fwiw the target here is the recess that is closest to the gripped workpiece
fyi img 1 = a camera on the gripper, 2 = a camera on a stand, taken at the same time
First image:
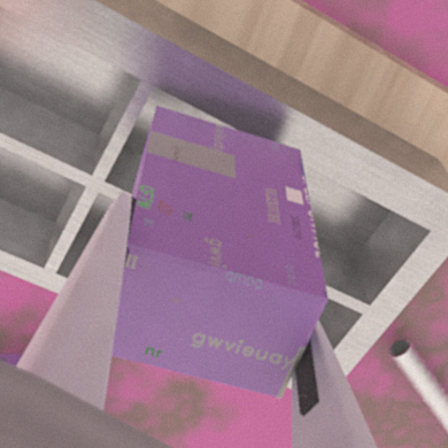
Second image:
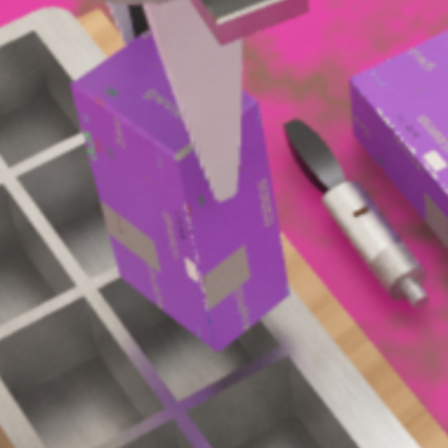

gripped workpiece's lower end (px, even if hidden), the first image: (214, 170)
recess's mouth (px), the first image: (200, 171)
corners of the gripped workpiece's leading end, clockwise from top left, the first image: (159, 108), (295, 150), (265, 226), (136, 189)
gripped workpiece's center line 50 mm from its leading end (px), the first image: (210, 282)
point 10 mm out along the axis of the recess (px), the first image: (201, 189)
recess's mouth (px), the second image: (187, 316)
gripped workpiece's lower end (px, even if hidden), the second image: (204, 287)
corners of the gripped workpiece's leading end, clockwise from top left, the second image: (125, 278), (191, 227), (285, 297), (218, 351)
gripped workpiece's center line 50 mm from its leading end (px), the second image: (173, 138)
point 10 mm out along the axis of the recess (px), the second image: (182, 291)
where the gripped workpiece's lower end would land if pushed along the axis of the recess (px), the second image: (208, 308)
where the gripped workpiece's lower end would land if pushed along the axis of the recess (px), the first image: (213, 155)
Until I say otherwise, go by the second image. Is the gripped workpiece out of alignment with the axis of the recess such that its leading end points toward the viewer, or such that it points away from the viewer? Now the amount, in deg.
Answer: toward, 4 deg
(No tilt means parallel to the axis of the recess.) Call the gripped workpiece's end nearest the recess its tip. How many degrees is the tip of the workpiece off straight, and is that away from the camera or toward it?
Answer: 4°, toward the camera
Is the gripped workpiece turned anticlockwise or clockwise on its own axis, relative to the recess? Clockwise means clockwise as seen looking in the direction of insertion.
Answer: anticlockwise
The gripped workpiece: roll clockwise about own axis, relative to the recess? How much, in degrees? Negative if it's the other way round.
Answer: -12
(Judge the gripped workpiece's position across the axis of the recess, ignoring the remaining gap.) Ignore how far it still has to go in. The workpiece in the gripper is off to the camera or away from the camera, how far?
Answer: Away from the camera, 1 mm.
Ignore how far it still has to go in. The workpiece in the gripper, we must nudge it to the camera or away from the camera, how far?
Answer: To the camera, 1 mm.
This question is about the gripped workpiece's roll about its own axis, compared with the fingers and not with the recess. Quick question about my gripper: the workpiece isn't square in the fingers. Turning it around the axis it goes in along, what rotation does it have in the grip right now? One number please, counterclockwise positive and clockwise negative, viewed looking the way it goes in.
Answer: 19°
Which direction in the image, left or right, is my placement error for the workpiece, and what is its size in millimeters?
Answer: Right, 5 mm
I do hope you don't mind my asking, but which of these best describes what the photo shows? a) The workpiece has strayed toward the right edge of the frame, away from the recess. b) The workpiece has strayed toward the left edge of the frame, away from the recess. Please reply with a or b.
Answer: a
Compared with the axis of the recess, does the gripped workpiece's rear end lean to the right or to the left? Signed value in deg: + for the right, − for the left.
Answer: -1
